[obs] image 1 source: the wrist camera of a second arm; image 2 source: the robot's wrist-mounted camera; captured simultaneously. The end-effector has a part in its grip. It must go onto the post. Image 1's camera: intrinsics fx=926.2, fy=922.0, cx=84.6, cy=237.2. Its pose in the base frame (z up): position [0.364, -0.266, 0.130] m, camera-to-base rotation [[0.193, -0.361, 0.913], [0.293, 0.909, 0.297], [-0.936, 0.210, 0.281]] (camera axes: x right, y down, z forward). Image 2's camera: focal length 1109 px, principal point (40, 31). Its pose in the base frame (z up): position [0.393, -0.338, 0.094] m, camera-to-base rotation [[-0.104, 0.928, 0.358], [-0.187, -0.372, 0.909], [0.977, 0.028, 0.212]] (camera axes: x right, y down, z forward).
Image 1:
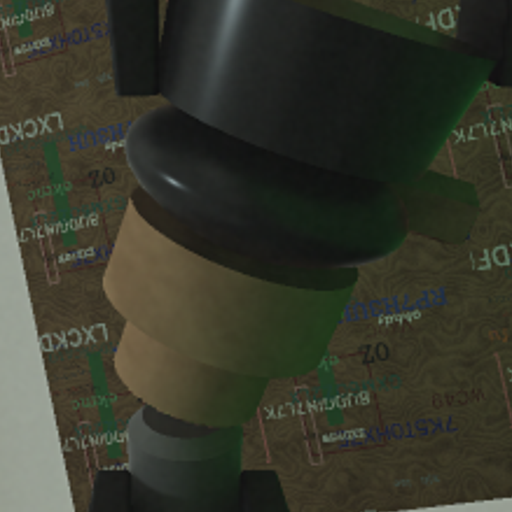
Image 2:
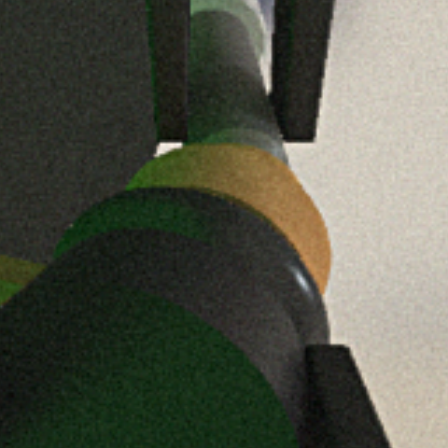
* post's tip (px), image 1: (184, 414)
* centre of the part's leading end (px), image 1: (184, 382)
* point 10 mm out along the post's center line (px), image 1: (183, 346)
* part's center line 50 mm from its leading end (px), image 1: (331, 9)
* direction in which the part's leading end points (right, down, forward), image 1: [-0.29, 0.89, 0.36]
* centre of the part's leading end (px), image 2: (240, 204)
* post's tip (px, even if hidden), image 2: (239, 180)
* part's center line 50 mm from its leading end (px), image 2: (124, 432)
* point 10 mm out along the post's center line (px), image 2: (246, 216)
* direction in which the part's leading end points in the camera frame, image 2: [0.39, -0.34, 0.86]
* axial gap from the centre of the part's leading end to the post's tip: 3.7 mm
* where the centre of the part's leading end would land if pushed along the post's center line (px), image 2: (237, 192)
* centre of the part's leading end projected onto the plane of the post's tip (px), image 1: (184, 407)
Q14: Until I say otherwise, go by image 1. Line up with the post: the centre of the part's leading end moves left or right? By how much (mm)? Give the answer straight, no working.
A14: left, 0.1 mm
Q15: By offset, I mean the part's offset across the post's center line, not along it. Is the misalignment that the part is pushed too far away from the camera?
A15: Yes
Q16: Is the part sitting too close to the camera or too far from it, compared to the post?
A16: Too far
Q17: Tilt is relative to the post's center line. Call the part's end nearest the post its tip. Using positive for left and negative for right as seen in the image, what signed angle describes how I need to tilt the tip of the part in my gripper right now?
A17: -19°
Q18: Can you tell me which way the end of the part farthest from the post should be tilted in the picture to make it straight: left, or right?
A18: Left
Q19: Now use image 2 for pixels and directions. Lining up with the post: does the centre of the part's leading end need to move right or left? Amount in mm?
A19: right, 0.5 mm
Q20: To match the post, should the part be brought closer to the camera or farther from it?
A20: Closer
